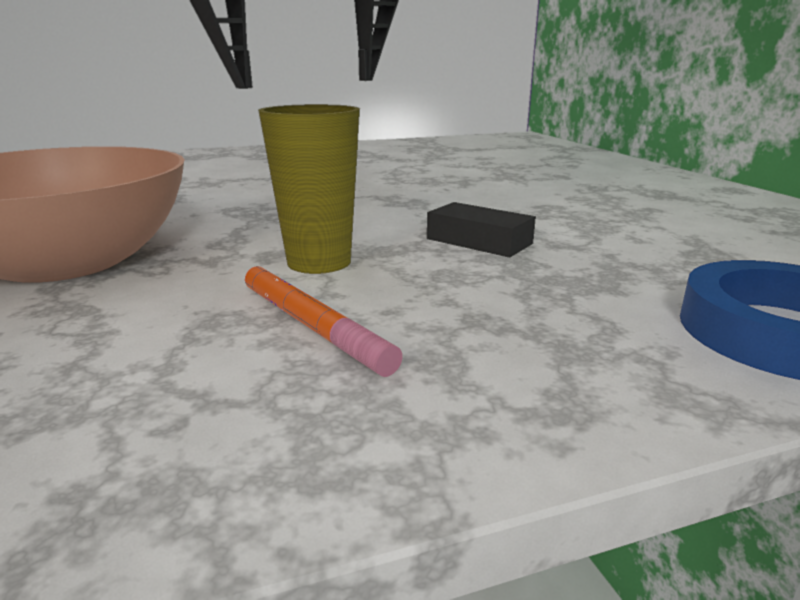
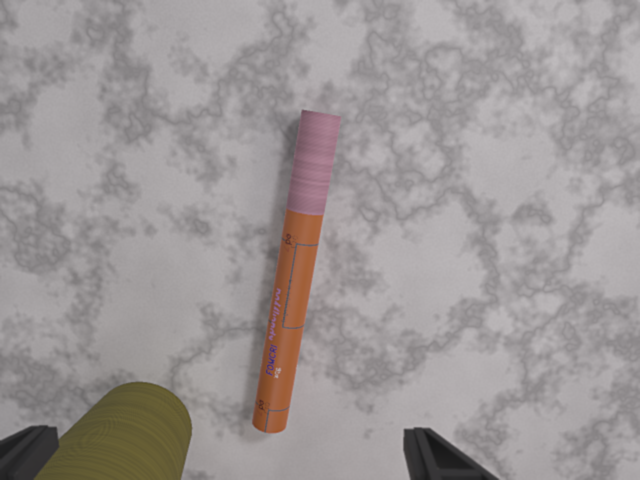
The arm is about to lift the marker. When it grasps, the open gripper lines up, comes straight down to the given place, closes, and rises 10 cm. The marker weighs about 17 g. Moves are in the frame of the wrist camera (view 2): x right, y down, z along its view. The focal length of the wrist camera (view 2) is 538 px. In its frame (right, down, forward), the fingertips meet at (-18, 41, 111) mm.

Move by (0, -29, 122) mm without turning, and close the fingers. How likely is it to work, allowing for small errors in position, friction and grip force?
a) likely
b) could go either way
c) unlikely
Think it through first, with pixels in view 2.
Open fingertips: (195, 266) and (359, 266)
Their height above the table: 4 mm
Way in: clear.
The fingers overlap it by 12 mm from their tips.
Width at the pads: 16 mm
Once gripped, the pads press on it about 5° from head-on.
Weight: about 17 g
Center of mass: (293, 277), 4 mm horizontally from the middle of where it's gripped
The pads can hold that.
Answer: a

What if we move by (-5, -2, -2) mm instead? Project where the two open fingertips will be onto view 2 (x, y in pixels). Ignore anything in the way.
(28, 430) and (379, 432)
